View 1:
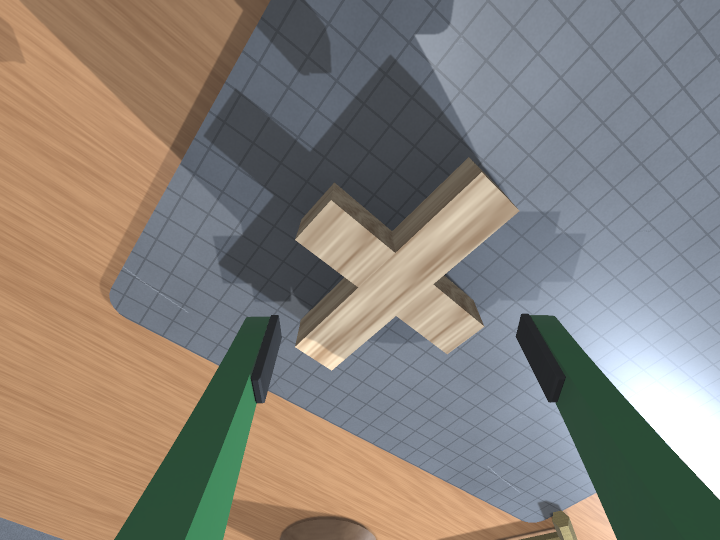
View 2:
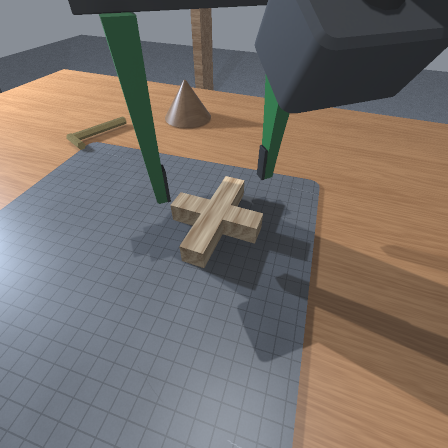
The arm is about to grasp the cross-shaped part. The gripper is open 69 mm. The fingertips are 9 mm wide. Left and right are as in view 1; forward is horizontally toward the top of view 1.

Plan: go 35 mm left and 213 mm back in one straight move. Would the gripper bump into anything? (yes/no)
no
